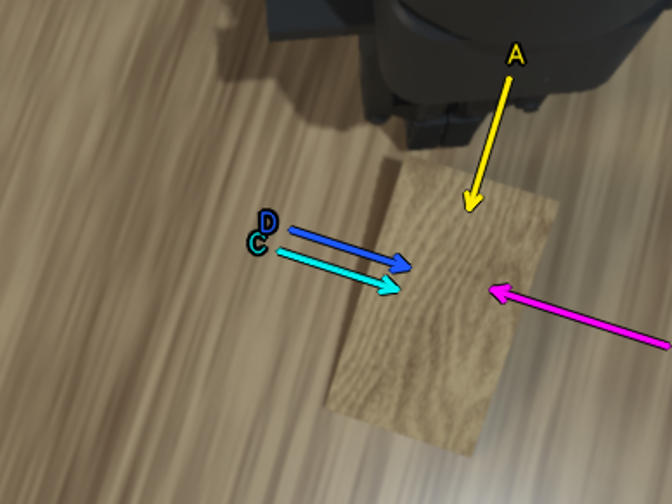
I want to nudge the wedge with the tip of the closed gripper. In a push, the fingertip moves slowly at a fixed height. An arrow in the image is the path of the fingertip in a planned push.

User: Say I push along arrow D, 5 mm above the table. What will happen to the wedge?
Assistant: It slides along with almost no turn.
